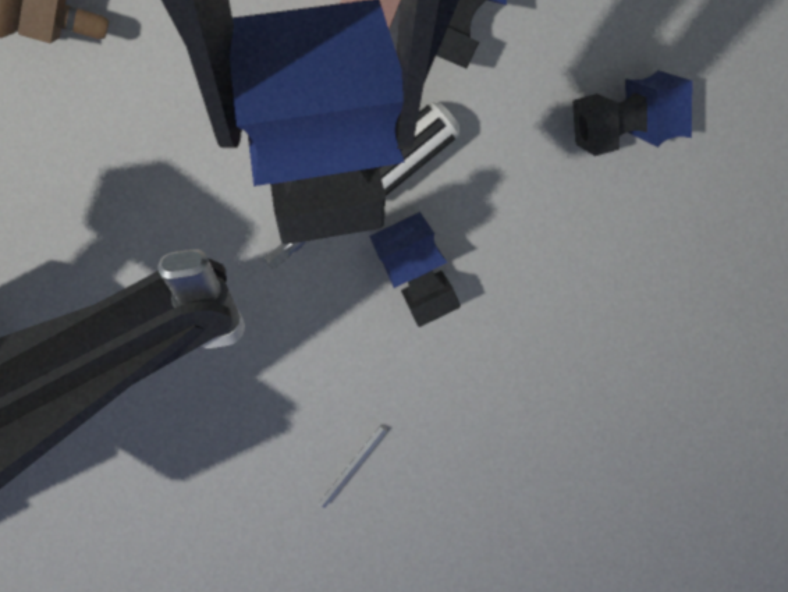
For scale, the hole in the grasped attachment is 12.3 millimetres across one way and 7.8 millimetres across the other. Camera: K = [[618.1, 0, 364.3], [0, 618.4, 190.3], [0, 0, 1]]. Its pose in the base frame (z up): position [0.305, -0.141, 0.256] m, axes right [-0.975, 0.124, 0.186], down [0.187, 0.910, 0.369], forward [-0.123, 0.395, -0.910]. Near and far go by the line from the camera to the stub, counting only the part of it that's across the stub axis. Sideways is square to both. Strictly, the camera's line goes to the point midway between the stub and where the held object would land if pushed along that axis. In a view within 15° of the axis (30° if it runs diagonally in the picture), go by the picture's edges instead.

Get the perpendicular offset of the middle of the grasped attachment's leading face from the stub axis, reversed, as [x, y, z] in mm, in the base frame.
[35.6, 1.4, 2.0]
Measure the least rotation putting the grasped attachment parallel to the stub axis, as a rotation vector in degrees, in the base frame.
[0, 0, 0]
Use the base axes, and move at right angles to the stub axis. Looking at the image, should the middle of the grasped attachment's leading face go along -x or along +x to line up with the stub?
+x
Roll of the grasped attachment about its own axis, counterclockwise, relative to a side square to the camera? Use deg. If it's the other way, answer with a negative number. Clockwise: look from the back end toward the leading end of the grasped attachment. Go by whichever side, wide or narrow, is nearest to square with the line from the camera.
5
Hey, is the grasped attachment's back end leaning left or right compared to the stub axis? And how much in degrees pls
0°
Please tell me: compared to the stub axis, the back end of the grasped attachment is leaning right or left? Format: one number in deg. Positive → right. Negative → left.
0
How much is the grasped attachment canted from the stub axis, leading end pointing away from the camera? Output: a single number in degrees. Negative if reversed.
0
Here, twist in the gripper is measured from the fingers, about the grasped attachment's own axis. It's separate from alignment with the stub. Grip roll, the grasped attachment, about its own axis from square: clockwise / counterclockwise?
Counterclockwise
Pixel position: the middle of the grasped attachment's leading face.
(327,201)
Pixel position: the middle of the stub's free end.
(181,261)
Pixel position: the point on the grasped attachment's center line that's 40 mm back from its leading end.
(315,81)
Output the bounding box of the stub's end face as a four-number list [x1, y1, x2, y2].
[161, 251, 201, 271]
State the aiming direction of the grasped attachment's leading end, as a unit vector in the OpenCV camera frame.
[0.00, 0.54, 0.84]
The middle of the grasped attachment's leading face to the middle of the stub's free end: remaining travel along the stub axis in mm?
10 mm
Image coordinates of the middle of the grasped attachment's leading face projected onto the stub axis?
(170,241)
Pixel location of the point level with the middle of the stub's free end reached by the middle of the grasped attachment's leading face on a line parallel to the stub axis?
(329,223)
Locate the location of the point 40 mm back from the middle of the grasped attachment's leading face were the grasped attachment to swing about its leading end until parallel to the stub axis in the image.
(315,81)
